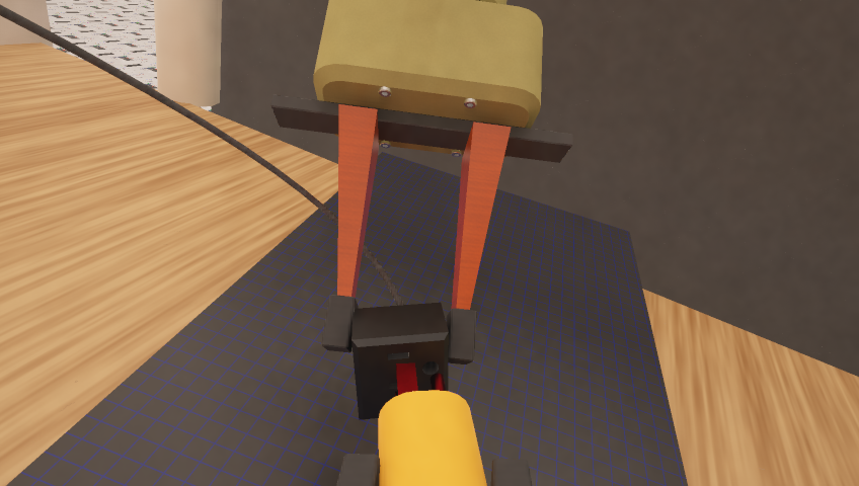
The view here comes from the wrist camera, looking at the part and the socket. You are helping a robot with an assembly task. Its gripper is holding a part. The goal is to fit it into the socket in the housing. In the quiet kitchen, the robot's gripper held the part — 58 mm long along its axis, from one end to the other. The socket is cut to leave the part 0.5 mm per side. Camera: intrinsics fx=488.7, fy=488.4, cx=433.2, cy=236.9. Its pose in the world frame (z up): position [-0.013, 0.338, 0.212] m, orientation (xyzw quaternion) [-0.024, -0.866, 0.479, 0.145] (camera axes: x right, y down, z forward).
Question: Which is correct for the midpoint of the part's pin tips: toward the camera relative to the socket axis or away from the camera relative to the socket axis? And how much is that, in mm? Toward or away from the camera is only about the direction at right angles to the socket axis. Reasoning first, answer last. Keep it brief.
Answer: Tip at (419, 377), socket at (413, 369)
Gap along the axis ≈ 3.1 mm
Pushed straight in, it lands at (418, 371)
Its miss has a component of 3.1 px away from the camera
Scale that way ≈ 2.27 px/mm
Offset = 3.1 / 2.27 = 1.4 mm
So: 1.4 mm away
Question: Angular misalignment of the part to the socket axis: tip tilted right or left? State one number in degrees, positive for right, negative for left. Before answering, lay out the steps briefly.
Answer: Tip at (419, 377)
30 mm back along its center line: (428, 453)
If it were straight, that would be at (430, 448)
The difference has a component of 2.4 px left
At about 3.48 px/mm, that's 2.4 / 3.48 = 0.7 mm
Its rear end leans asin(0.7 / 30) = 1° that way, so its tip points right
So: 1
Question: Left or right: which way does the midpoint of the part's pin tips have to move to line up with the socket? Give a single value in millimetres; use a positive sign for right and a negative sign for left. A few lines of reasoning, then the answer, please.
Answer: Tip at (419, 377), socket at (413, 369)
Gap along the axis ≈ 3.1 mm
Pushed straight in, it lands at (418, 371)
Its miss has a component of 4.7 px right
Scale that way ≈ 2.88 px/mm
Offset = 4.7 / 2.88 = 1.6 mm
So: -1.6
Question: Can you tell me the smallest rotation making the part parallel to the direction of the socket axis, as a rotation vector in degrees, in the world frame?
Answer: [4, 0, 0]
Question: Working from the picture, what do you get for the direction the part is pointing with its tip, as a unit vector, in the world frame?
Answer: [-0.09, -0.99, -0.07]
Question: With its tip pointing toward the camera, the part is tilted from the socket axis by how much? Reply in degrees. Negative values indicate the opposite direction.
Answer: 4
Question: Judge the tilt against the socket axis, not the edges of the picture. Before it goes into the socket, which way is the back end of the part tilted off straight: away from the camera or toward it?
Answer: The back end is tilted 4° away from the camera.
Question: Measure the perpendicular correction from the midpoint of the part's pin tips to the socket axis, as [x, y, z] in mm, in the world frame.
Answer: [2.0, -0.3, 0.8]
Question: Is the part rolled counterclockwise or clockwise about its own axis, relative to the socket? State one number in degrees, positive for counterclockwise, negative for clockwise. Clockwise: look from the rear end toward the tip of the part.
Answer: -4
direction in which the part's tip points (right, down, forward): [-0.11, -0.47, 0.87]
